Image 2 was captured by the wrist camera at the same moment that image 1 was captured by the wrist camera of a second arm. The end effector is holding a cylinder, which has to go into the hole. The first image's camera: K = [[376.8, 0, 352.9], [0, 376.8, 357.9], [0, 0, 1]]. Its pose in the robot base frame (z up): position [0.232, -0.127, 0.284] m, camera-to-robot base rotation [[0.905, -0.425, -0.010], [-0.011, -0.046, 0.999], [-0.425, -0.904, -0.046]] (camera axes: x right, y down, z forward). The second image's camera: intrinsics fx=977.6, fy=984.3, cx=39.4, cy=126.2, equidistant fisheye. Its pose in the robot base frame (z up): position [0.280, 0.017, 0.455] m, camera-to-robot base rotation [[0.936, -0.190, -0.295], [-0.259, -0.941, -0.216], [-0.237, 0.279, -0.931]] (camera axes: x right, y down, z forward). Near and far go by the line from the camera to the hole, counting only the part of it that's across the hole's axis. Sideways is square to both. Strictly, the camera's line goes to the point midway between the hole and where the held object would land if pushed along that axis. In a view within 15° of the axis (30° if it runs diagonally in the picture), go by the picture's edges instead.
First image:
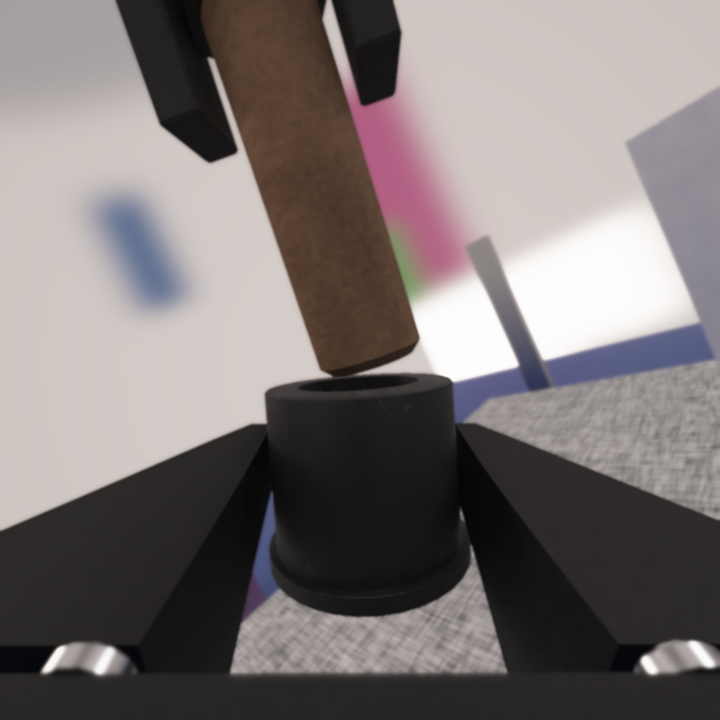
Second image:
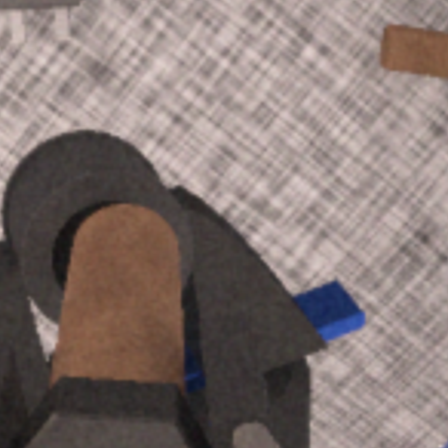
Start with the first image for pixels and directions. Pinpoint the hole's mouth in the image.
[358, 382]
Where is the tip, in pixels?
[372, 362]
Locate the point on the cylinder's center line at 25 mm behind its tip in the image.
[333, 240]
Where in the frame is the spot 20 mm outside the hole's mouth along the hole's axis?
[350, 280]
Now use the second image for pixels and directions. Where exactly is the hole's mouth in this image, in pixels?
[109, 256]
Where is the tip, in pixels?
[125, 249]
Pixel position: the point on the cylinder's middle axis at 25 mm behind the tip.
[122, 310]
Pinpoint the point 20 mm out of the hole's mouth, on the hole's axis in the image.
[128, 291]
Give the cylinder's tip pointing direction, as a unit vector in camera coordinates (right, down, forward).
[0.11, -0.31, 0.94]
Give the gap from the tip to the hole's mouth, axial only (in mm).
3.6
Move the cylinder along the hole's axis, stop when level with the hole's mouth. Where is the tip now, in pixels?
[122, 243]
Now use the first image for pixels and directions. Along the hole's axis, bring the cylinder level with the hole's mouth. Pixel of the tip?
[373, 380]
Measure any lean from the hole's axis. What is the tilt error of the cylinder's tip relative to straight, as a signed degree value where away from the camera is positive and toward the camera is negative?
+4°
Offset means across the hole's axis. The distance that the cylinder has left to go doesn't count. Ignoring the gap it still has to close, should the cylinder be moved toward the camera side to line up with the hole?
Yes
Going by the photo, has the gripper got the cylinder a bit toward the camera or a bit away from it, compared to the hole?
A bit away from the camera, 2.0 mm.
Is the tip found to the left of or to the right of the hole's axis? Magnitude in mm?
3.2 mm right
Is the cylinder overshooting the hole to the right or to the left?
right
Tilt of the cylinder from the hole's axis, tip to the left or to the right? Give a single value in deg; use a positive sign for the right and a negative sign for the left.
14
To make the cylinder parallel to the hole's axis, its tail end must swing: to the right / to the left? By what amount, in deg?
14° right
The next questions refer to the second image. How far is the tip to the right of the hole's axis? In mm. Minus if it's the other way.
3.7
